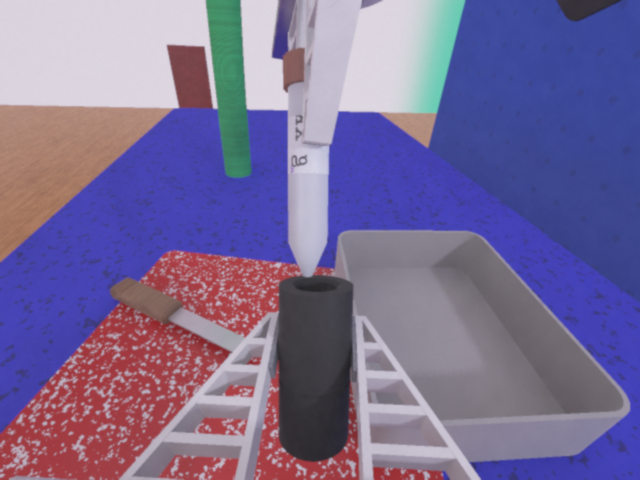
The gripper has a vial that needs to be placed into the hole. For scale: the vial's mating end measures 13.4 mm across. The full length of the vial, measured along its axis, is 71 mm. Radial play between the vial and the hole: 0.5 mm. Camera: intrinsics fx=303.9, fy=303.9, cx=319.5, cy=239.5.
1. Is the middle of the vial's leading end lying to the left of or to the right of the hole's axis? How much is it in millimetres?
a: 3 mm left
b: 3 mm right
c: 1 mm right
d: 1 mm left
a
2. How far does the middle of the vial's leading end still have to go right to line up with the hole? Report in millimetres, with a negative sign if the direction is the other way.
3
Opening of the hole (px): (316, 284)
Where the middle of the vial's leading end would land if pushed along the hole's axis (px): (307, 281)
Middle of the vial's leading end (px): (307, 275)
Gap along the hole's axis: 2 mm
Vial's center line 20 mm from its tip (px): (307, 218)
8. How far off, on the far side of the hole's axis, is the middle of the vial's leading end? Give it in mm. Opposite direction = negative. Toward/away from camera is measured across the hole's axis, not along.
4
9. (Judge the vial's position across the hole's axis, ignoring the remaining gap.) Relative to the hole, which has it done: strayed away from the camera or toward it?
away
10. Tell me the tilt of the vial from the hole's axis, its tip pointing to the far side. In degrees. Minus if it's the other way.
0
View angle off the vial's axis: 75°
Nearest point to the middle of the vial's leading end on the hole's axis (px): (316, 278)
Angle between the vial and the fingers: 3°
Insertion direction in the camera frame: [-0.02, 0.99, 0.14]
